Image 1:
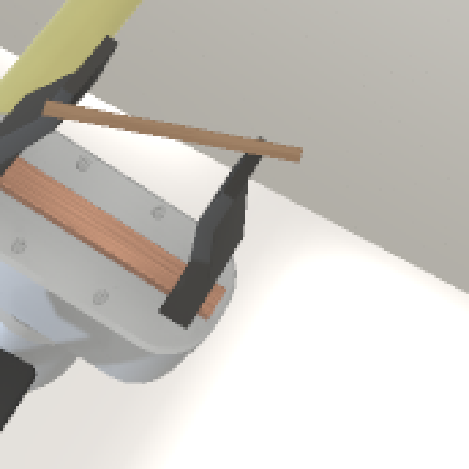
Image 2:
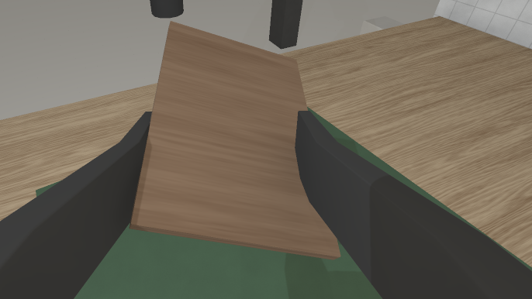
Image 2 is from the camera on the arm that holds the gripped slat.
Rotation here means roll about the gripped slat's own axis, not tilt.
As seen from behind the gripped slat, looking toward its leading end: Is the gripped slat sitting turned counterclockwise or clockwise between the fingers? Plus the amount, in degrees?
21° clockwise
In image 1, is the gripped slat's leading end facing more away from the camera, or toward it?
Toward
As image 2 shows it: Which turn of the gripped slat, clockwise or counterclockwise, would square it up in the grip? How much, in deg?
21° counterclockwise
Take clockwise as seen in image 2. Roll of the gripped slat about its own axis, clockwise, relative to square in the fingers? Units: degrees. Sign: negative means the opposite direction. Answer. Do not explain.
21
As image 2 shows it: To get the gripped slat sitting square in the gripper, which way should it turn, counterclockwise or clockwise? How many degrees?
21° counterclockwise
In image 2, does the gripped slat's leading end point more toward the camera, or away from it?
Away
